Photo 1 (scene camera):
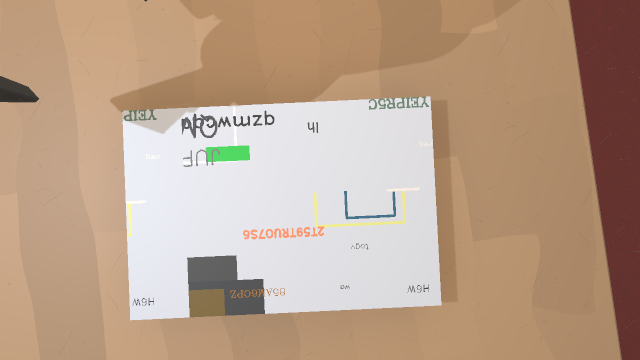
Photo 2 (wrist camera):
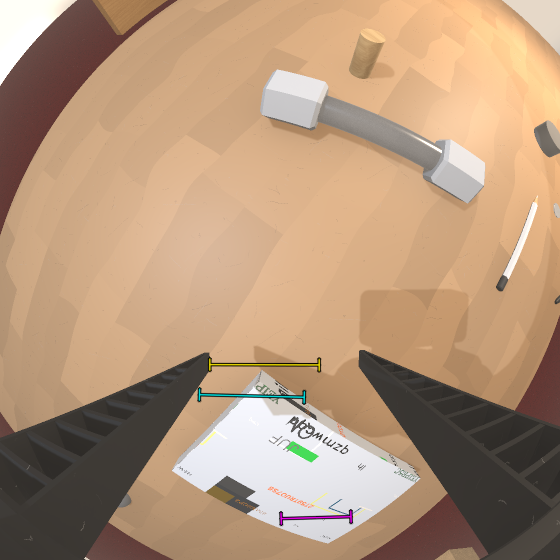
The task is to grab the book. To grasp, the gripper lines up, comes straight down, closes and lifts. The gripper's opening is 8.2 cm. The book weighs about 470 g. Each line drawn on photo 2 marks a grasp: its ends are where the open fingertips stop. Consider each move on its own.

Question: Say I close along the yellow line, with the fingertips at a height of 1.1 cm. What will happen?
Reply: The fingers miss it, and close on air.

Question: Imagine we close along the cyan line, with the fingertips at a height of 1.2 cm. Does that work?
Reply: No
